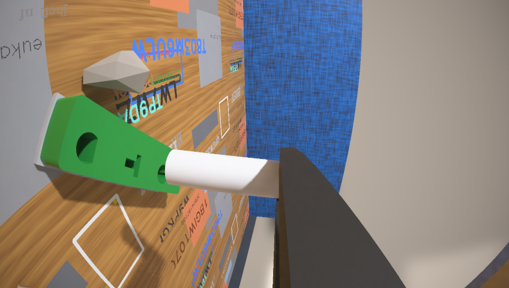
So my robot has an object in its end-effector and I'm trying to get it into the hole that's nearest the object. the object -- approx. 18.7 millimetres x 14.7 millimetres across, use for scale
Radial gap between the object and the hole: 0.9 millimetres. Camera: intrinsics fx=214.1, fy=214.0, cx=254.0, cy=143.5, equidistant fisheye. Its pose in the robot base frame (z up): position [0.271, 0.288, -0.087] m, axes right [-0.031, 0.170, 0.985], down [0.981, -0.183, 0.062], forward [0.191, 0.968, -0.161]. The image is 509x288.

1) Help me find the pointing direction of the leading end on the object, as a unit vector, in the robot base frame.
[-0.06, -0.12, -0.99]
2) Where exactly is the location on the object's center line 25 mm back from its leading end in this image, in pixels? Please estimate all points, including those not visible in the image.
[218, 173]
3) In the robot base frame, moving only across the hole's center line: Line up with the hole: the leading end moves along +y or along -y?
-y
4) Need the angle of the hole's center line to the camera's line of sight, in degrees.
37
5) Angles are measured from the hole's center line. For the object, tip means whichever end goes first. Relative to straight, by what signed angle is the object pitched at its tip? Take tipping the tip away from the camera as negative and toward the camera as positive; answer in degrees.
+8°
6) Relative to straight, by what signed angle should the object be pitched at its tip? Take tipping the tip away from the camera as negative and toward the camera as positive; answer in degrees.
-8°
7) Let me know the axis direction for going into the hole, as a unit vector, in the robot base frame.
[0.00, 0.00, -1.00]
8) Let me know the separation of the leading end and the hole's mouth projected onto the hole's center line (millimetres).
63
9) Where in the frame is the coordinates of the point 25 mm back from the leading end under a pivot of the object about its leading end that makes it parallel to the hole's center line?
[217, 172]
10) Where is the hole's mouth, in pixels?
[88, 148]
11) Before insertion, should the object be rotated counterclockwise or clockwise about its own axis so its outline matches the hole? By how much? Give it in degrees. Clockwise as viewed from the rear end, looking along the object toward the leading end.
46° counterclockwise
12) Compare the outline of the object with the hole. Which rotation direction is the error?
Clockwise
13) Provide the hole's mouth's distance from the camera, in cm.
15.1 cm
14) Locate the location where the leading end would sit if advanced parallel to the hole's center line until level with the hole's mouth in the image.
[97, 156]
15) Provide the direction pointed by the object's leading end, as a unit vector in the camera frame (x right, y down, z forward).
[-0.99, -0.10, 0.03]
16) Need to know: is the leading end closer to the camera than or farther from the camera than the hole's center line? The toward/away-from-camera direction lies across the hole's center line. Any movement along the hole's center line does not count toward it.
Farther
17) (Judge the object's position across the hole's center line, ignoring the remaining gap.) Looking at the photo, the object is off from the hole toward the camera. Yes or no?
No
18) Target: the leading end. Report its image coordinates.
[172, 167]
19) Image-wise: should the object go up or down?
Up
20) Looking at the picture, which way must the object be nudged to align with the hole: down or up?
Up
